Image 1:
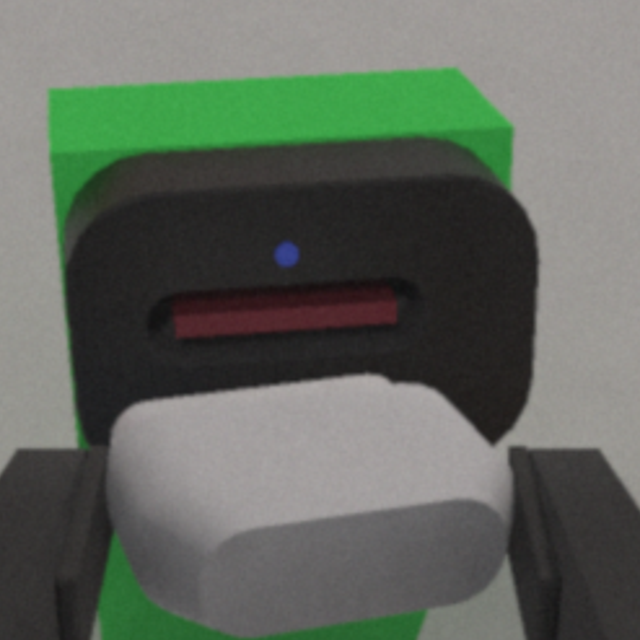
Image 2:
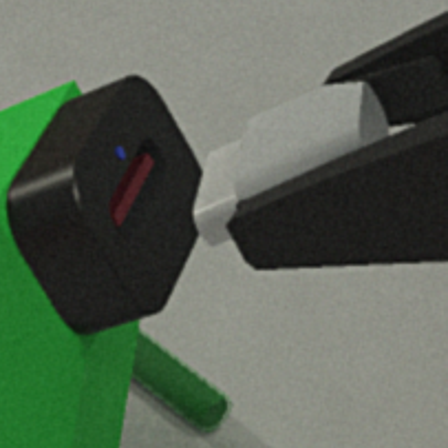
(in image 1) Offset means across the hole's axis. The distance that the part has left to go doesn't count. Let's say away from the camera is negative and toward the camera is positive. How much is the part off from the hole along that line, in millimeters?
-3.0 mm
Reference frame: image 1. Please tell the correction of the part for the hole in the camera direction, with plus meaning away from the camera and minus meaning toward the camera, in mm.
-3.0 mm
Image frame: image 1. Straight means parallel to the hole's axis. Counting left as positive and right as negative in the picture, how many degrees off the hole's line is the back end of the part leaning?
-8.6°
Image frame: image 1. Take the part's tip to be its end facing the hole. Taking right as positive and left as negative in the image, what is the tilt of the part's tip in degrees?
-8.6°
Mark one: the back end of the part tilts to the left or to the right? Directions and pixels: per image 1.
right
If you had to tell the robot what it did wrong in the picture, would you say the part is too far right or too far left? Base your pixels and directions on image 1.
I'd say it's too far left.
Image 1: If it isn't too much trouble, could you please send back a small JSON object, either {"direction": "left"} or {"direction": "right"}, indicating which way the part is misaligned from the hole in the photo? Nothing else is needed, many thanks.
{"direction": "left"}
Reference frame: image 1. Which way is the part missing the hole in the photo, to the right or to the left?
It's missing it to the left.
